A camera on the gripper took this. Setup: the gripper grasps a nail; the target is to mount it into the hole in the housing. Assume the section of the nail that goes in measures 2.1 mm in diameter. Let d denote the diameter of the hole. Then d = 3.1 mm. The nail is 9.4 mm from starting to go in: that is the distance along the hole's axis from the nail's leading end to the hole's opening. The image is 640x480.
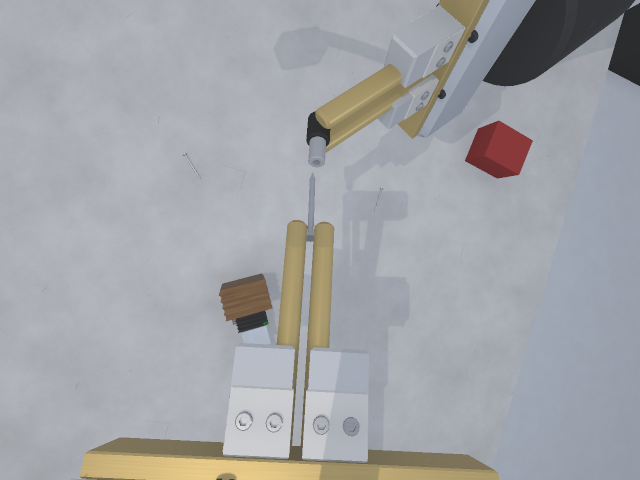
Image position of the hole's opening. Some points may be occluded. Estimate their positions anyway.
[316, 162]

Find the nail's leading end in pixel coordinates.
[312, 172]

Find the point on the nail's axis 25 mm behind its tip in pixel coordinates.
[310, 230]

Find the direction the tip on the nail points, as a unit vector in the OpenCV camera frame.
[0.02, -0.87, 0.49]

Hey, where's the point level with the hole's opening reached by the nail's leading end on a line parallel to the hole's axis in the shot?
[314, 153]

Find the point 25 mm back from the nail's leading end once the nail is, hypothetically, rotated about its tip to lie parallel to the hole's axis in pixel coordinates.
[308, 231]

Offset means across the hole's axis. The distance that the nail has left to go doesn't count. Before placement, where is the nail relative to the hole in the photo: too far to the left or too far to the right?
It's too far to the left.

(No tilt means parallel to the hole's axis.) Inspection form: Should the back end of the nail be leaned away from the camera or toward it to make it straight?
The back end should be leaned 2.8° away from the camera.

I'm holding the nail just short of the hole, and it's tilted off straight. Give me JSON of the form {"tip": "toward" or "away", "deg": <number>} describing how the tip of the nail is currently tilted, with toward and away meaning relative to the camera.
{"tip": "away", "deg": 2.8}

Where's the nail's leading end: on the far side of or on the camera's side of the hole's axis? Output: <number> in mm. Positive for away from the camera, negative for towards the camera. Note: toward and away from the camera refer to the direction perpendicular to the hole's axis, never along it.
-5.6

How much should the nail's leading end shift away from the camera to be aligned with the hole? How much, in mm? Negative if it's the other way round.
5.6
